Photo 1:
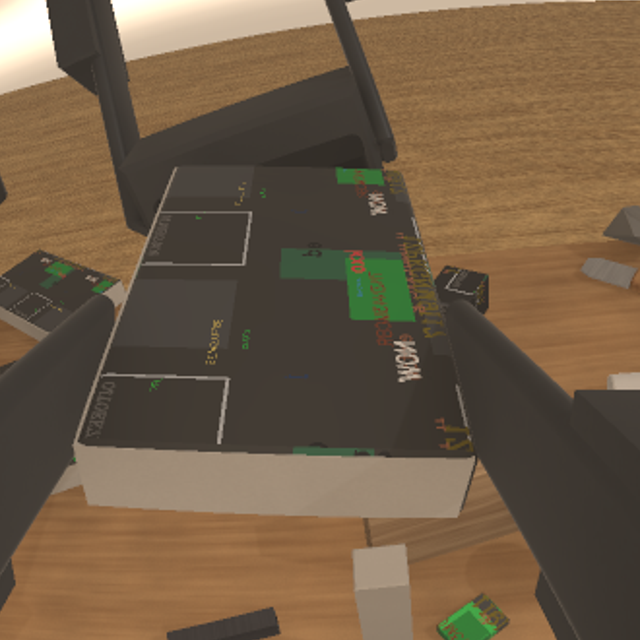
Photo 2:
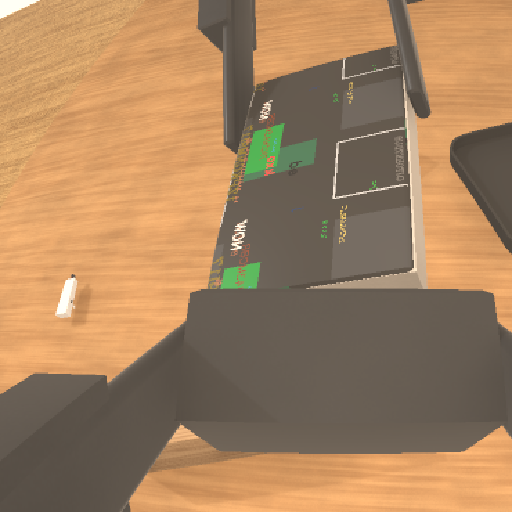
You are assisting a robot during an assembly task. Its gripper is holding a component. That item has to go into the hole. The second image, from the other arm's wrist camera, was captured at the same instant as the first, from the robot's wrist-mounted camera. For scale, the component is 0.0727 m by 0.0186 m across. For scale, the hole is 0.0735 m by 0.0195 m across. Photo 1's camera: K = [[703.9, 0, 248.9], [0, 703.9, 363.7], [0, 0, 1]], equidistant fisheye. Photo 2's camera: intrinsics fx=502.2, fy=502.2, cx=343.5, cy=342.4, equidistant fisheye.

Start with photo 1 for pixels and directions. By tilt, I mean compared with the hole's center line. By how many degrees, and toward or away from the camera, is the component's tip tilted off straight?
5 degrees, toward the camera.
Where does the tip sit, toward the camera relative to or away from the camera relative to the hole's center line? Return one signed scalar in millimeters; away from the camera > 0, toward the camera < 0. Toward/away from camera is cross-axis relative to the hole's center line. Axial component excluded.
-3.2
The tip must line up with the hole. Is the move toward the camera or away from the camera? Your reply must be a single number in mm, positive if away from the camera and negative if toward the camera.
3.2
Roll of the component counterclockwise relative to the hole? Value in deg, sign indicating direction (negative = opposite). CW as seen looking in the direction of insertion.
-20
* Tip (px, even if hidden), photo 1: (288, 191)
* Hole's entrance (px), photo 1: (261, 192)
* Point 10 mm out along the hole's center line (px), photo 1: (260, 203)
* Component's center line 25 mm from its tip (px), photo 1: (287, 228)
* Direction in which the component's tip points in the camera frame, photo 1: [0.07, -0.63, 0.77]
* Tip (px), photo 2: (309, 302)
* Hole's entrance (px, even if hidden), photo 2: (339, 320)
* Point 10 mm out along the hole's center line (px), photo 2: (339, 291)
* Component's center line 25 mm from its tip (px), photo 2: (315, 239)
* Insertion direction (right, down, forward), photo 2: [0.00, 0.93, -0.36]
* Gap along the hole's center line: 6.4 mm
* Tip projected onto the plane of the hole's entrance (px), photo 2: (309, 320)
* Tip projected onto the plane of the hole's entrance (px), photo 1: (288, 185)
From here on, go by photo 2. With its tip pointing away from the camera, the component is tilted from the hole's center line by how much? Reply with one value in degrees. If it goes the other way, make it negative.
-4
